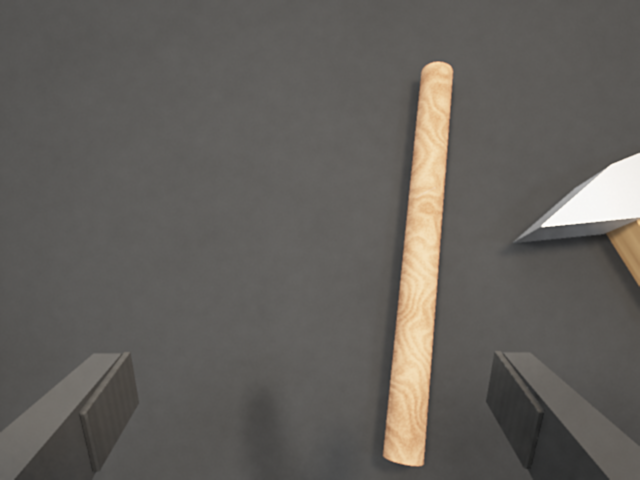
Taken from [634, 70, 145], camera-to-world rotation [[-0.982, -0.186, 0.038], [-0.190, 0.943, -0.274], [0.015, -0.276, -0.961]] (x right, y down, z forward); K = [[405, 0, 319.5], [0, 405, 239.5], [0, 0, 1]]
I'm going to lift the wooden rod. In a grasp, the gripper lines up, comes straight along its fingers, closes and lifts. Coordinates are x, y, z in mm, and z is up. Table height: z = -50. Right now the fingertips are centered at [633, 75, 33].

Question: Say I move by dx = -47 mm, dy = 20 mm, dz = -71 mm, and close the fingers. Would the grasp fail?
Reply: No

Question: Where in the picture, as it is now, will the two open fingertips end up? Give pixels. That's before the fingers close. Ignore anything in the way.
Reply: [303, 442] and [527, 441]

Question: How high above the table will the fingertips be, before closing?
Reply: 12 mm

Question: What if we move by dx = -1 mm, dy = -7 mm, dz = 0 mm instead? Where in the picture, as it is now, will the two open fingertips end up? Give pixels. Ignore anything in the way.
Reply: [147, 349] and [494, 348]

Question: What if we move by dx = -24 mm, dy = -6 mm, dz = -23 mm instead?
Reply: [245, 369] and [536, 368]
